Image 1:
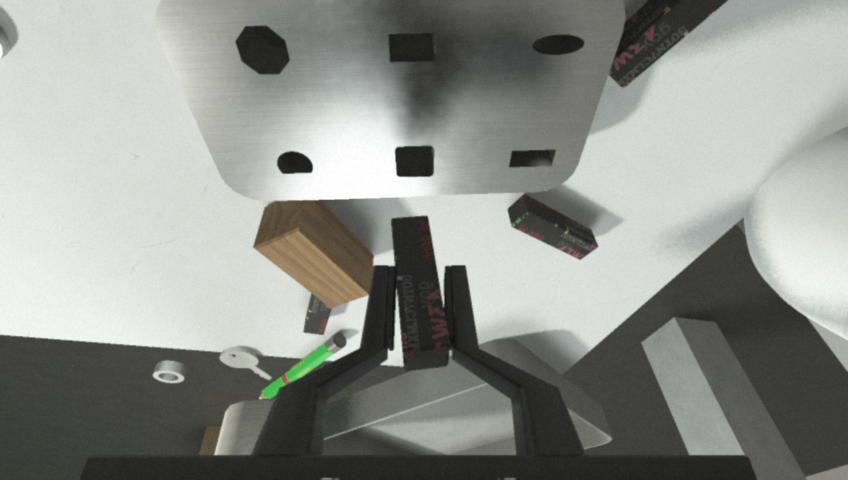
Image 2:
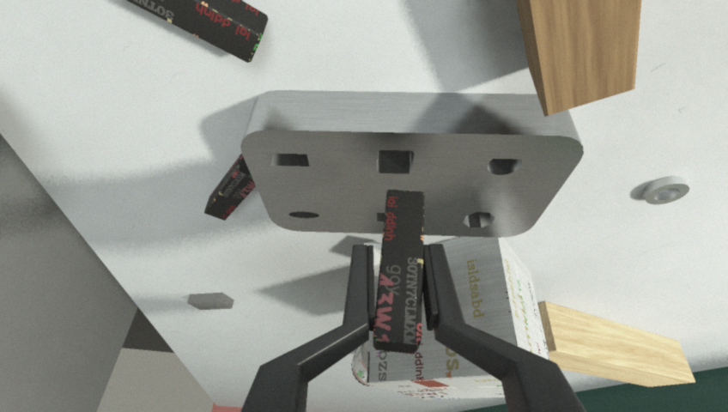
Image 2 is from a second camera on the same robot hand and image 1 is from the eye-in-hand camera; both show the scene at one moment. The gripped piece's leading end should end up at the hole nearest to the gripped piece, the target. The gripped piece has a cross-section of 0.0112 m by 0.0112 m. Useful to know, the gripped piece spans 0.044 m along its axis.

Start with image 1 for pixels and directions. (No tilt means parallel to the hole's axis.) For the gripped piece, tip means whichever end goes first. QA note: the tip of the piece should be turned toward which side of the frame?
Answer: Right
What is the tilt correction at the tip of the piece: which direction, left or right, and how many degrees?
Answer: Right, 4°
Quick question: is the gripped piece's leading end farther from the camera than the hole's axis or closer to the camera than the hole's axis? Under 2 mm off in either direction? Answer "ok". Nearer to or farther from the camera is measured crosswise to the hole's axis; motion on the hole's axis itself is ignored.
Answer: Farther
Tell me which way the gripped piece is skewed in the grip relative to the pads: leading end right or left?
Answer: Left
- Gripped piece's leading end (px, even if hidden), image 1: x=409, y=227
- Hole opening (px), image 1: x=414, y=162
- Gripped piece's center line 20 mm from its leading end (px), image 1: x=416, y=280
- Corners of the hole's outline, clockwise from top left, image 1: x=394, y=146, x=434, y=145, x=433, y=176, x=396, y=177
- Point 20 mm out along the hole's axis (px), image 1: x=417, y=204
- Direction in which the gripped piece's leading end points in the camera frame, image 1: [-0.11, -0.74, 0.66]
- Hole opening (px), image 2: x=395, y=162
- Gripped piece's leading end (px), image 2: x=404, y=199
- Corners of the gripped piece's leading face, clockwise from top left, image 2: x=389, y=189, x=422, y=191, x=418, y=209, x=388, y=207
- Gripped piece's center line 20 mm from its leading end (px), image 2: x=401, y=258
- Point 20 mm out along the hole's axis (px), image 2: x=395, y=208
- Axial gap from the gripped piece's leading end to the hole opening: 21.8 mm
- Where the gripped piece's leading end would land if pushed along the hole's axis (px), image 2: x=403, y=147
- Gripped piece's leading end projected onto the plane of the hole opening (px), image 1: x=408, y=181
